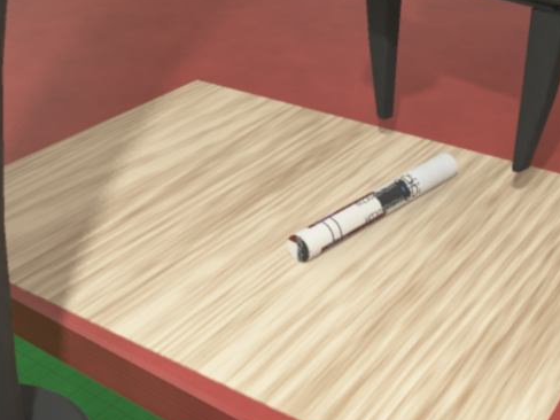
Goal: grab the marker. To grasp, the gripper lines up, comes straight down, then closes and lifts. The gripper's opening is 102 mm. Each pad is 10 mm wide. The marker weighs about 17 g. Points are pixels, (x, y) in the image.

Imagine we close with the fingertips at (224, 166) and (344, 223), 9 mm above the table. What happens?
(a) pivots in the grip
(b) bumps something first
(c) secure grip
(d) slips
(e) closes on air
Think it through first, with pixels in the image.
Way in: a finger hits the marker at (340, 215).
Answer: b
